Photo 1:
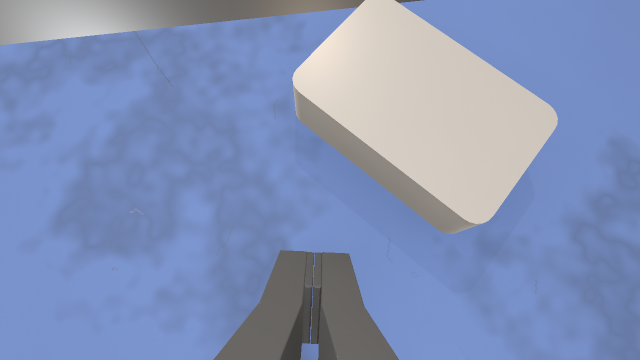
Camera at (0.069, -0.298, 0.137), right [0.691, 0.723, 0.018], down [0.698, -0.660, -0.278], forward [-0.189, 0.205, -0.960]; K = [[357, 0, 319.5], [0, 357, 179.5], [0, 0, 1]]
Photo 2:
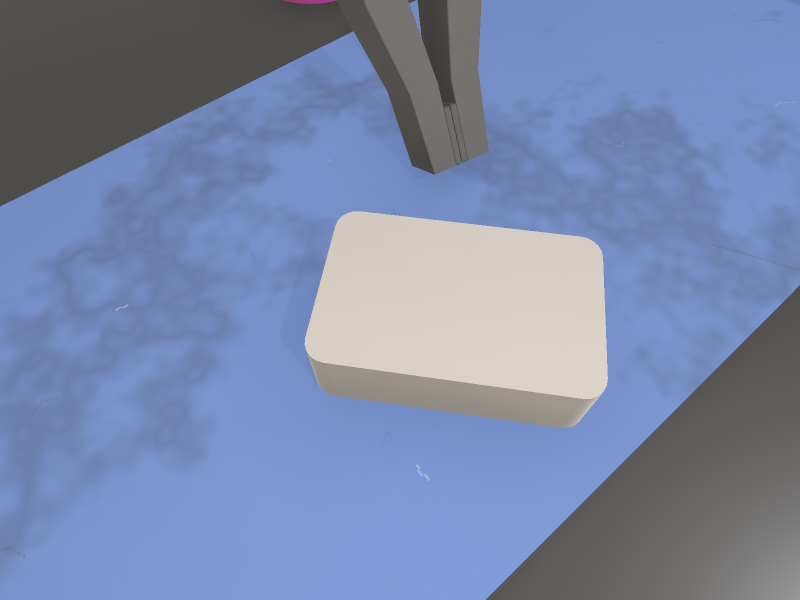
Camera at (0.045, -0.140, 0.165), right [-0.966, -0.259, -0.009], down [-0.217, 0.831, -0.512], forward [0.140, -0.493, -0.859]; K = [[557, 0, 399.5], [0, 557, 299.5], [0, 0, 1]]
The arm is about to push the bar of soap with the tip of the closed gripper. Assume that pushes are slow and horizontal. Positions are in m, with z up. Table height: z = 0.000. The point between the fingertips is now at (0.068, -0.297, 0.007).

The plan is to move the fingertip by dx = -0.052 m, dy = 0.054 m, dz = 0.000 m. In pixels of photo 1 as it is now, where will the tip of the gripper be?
(321, 87)

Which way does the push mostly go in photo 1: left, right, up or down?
up

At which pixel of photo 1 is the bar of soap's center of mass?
(414, 113)

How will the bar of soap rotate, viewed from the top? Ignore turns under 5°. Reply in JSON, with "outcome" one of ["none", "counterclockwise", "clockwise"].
{"outcome": "clockwise"}
